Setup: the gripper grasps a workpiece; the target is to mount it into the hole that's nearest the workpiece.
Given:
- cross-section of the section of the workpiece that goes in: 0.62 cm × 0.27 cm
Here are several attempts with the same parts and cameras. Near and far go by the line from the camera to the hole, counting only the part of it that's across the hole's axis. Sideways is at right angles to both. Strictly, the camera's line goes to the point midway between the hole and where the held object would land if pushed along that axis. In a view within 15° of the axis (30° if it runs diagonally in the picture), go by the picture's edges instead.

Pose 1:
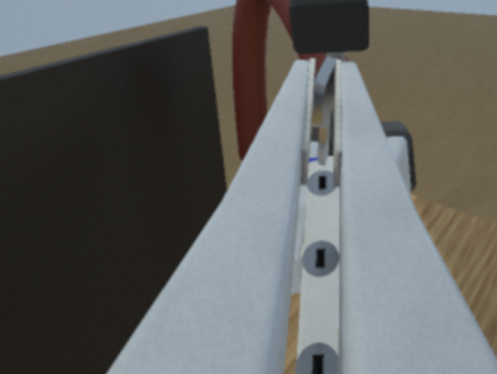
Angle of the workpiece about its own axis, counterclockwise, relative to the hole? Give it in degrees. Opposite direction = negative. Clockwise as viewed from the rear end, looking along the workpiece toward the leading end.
-15.2

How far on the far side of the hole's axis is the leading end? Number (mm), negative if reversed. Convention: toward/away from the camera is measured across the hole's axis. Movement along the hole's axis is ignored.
+0.6

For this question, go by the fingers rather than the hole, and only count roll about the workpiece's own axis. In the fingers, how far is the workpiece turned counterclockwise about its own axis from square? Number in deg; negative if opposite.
-14.4

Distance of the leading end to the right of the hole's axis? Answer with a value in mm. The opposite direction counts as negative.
+1.1

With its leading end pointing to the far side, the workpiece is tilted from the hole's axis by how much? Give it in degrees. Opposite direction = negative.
+1.5

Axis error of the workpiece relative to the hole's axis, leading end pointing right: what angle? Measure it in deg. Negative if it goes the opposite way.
-8.0

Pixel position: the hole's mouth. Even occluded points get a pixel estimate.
(322,182)

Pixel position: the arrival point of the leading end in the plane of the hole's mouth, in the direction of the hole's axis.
(325,180)

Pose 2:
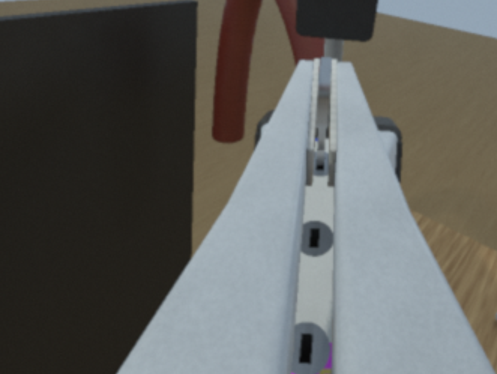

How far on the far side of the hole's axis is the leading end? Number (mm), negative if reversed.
0.0

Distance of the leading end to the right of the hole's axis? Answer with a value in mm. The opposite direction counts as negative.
0.0

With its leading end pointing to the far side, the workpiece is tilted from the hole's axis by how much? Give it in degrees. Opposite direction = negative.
0.0

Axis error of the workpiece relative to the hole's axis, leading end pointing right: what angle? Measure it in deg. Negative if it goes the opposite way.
-0.4

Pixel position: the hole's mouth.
(320,163)

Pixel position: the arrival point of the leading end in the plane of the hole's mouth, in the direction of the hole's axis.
(320,163)

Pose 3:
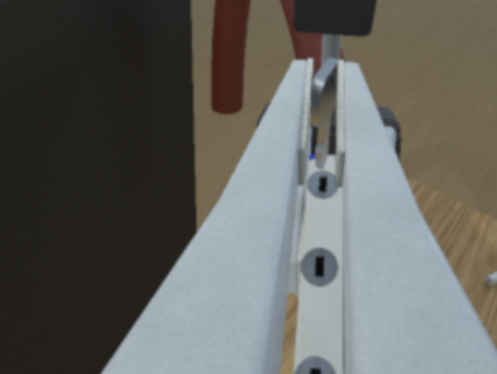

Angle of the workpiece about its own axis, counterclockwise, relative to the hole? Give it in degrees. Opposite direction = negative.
-20.6

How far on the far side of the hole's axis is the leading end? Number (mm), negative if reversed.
+1.0

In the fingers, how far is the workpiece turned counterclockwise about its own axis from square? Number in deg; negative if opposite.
-20.5

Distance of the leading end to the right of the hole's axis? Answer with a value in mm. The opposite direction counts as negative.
-1.3

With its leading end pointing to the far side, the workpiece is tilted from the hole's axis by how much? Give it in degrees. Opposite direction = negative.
-9.4

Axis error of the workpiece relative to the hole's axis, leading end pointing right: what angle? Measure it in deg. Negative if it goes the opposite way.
-1.3

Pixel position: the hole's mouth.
(322,184)

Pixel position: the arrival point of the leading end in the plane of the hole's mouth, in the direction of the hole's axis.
(319,181)

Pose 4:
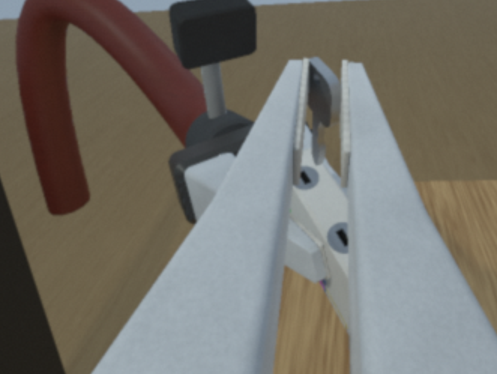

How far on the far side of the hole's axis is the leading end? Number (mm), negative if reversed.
-8.5

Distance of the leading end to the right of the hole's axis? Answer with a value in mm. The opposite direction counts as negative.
+5.2

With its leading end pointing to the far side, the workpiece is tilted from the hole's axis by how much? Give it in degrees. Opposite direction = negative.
-1.2

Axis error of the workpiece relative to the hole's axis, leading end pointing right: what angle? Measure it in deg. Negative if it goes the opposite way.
+0.1

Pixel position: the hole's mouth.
(304,177)

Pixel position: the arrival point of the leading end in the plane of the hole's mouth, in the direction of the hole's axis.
(316,195)

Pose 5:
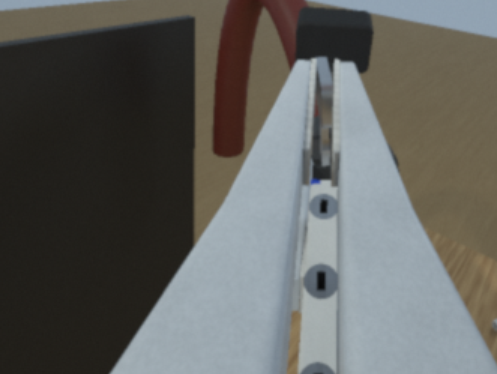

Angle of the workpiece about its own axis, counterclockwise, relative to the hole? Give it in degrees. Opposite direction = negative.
+9.6

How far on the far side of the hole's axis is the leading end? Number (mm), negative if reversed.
-1.3

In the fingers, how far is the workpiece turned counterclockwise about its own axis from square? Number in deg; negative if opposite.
+9.5

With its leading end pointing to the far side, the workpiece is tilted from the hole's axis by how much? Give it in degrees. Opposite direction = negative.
-0.2

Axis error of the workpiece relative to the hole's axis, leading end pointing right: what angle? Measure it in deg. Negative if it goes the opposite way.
+2.6

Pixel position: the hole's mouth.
(323,206)

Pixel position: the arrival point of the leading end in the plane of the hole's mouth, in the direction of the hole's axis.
(323,209)

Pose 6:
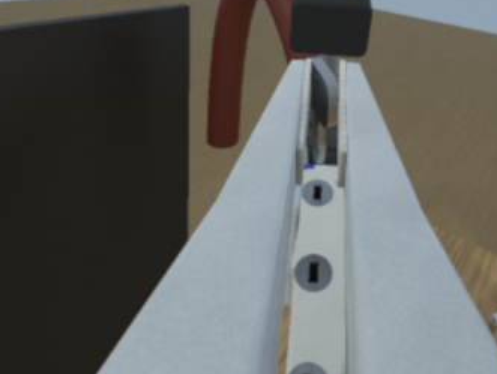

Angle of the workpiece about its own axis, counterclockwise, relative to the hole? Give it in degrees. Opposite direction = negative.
+24.6

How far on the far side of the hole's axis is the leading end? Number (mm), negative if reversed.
+5.3

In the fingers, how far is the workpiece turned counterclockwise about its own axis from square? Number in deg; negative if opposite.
+24.6

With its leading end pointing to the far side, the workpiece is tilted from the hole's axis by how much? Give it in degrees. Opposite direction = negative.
0.0

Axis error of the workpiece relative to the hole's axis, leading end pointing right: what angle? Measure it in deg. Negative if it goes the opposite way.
0.0

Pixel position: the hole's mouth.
(317,192)

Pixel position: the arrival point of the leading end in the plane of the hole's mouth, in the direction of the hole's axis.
(318,181)

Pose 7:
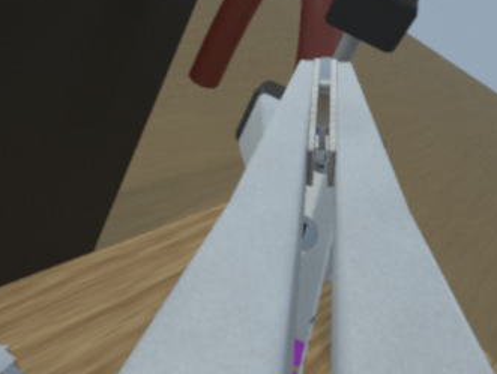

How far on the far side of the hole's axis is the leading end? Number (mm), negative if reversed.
-1.9

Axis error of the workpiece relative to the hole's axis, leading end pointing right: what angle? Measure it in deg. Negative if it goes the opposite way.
+19.1

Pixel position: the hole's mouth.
(321,160)

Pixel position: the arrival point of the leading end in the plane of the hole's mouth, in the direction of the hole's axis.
(320,164)

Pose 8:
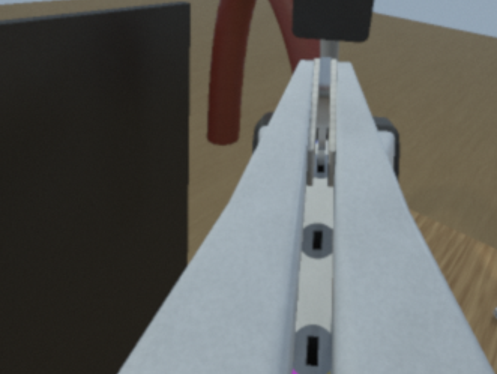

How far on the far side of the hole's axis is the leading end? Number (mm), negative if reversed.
0.0

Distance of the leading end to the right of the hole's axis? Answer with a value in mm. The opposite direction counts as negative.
0.0

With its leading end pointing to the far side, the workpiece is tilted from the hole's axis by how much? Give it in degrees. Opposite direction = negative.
0.0

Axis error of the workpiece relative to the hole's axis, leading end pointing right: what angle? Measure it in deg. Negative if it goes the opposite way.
0.0

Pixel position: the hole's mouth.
(320,165)

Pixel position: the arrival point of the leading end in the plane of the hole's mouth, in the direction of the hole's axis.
(320,165)
